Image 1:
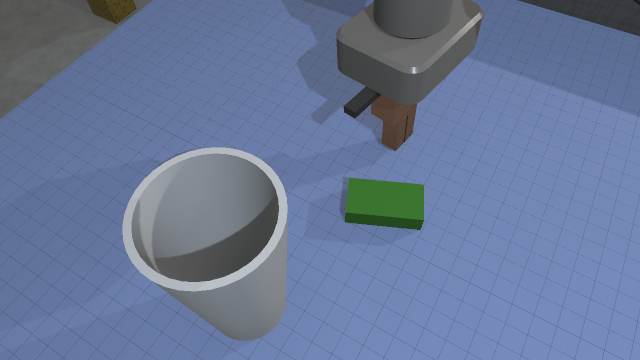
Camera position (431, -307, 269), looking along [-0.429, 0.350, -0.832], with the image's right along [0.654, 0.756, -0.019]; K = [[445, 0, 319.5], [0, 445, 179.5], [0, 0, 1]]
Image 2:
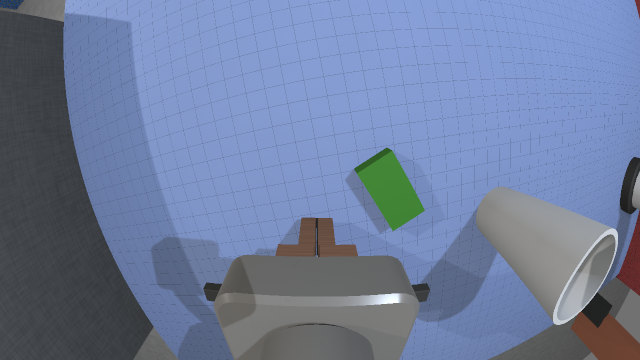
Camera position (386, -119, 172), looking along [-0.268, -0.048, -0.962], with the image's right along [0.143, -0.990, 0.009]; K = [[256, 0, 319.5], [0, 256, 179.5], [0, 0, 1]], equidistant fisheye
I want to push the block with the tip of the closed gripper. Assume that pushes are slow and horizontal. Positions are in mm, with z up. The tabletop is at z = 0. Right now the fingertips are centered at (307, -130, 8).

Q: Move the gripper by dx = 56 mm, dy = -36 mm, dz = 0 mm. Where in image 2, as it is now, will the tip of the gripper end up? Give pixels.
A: (381, 155)

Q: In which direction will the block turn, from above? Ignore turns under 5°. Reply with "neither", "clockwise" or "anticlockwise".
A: clockwise
